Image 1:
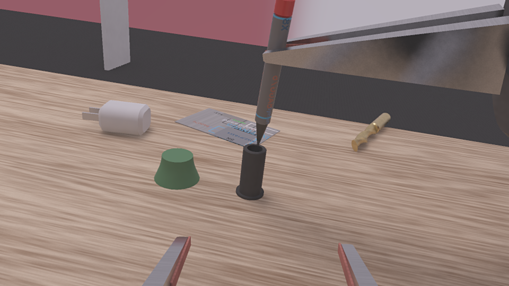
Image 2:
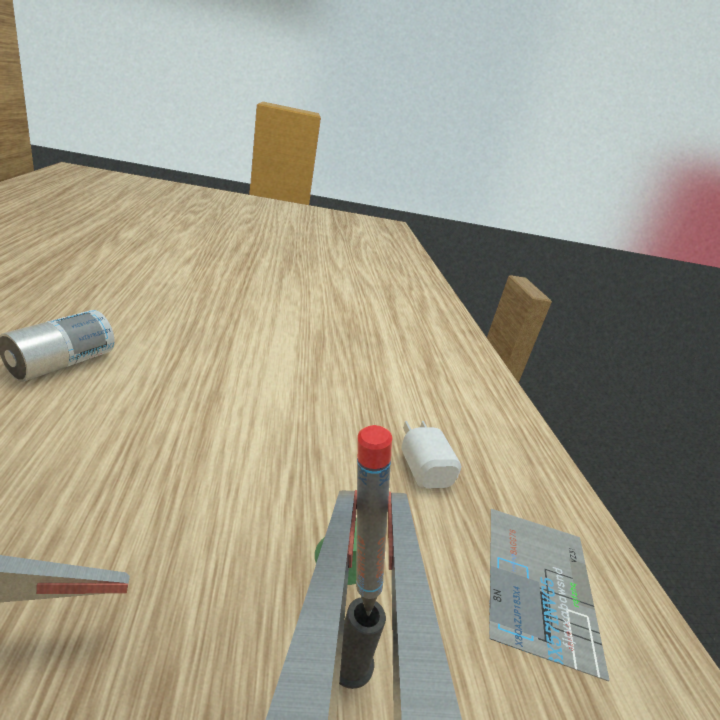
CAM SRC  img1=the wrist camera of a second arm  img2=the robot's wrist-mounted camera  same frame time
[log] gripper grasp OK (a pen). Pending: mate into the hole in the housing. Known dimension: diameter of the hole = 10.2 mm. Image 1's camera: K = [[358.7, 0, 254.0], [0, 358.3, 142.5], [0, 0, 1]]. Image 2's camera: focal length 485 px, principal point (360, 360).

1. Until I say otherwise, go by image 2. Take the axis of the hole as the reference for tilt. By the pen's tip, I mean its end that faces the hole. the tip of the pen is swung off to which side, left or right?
right
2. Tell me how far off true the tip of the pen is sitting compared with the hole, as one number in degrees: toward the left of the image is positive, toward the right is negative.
-8°
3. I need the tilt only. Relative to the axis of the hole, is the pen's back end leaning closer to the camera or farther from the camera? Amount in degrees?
8 deg closer
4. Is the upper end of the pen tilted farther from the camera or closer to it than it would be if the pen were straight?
closer
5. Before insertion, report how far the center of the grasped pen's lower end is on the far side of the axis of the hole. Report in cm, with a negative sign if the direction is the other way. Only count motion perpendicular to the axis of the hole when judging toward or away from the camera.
-0.1
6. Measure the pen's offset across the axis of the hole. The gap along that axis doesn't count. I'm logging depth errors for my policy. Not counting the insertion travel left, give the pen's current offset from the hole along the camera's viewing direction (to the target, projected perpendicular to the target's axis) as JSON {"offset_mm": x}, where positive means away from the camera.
{"offset_mm": -1}
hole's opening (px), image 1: (255, 148)
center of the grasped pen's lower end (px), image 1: (257, 145)
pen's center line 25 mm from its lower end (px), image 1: (264, 112)
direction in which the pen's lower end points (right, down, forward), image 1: [-0.15, 0.80, 0.59]
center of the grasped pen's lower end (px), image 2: (368, 614)
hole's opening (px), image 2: (366, 614)
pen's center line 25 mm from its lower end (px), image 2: (369, 576)
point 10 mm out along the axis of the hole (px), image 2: (372, 598)
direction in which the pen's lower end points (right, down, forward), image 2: [-0.01, 0.83, 0.56]
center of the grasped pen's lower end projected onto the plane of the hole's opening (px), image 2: (367, 618)
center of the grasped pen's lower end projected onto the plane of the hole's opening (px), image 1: (257, 148)
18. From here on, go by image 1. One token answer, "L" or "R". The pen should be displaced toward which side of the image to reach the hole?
L
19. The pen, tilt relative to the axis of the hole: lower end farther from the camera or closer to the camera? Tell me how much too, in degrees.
11 deg farther
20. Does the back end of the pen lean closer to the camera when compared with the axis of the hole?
yes
